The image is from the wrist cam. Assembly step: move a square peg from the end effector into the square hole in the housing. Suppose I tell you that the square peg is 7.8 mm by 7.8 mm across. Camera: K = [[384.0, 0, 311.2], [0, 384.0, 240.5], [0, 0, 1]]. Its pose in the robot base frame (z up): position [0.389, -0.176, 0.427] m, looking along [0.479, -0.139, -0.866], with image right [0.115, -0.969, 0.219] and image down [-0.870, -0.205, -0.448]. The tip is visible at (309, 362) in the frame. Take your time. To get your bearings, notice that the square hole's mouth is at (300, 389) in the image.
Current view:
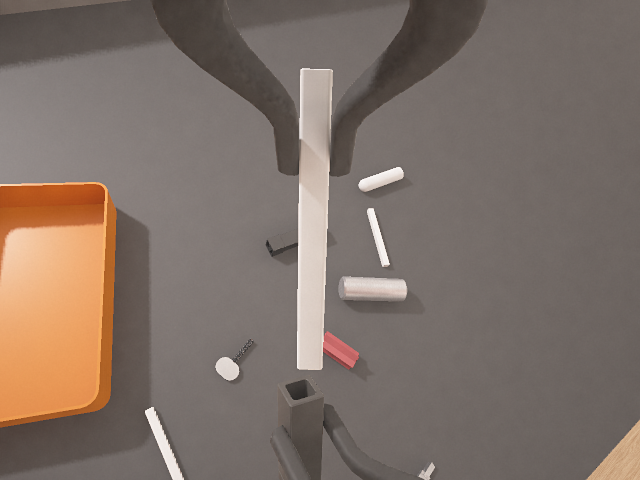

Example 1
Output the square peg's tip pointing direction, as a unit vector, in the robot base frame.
[-0.69, -0.22, -0.69]
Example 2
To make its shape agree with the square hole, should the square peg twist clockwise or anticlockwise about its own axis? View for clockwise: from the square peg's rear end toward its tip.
Anticlockwise
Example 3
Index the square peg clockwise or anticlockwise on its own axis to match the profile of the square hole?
Anticlockwise
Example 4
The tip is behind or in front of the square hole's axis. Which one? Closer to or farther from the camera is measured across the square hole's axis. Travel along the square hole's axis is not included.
In front
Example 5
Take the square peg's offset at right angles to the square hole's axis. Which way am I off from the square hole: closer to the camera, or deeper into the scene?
Closer to the camera.
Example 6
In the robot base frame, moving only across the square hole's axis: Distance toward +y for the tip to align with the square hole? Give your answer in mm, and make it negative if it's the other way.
2.4
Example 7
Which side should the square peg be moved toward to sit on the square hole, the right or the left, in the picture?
left
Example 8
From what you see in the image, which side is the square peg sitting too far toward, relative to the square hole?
The right
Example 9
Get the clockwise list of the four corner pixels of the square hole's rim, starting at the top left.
(284, 384), (306, 378), (317, 393), (293, 400)
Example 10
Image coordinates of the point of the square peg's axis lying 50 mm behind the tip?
(313, 206)
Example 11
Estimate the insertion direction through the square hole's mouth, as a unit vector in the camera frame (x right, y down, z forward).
[-0.02, 0.95, 0.31]
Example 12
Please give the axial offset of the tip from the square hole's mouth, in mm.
14.9 mm
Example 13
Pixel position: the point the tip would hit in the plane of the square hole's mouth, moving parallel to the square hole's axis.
(308, 401)
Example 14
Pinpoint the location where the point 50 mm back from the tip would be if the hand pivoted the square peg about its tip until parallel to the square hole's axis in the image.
(313, 206)
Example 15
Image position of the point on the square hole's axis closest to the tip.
(301, 351)
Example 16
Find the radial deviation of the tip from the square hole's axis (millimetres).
6.5 mm
